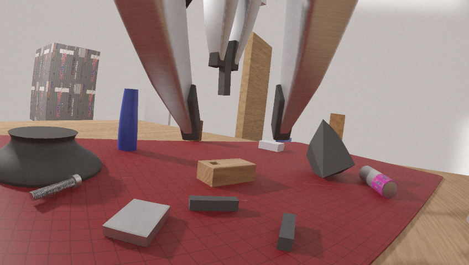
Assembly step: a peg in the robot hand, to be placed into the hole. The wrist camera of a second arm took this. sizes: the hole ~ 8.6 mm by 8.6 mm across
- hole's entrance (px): (214, 163)
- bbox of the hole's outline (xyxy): [208, 161, 221, 164]
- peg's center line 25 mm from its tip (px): (225, 66)
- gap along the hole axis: 59 mm
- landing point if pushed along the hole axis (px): (216, 161)
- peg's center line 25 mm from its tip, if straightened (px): (227, 66)
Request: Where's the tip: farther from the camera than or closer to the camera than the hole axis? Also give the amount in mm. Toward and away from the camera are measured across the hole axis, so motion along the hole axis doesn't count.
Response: Can't tell exactly from this view: probably between 7 mm closer and 8 mm farther. A closer look or another angle would help.
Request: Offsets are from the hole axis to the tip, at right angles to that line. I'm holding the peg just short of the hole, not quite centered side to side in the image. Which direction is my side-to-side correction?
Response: Leftward.
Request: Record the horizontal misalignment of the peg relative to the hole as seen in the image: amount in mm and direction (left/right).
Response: 2 mm right
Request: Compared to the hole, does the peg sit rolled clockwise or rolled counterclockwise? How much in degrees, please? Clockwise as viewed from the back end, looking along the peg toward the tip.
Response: Can't tell exactly from this view: somewhere between 3.0 deg clockwise and 51.0 deg counterclockwise. A closer look or another angle would help.
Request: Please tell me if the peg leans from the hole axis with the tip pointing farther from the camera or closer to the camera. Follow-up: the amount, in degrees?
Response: Hard to tell from this view: probably between 6.0 deg closer and 22.0 deg farther. A closer look or another angle would help.
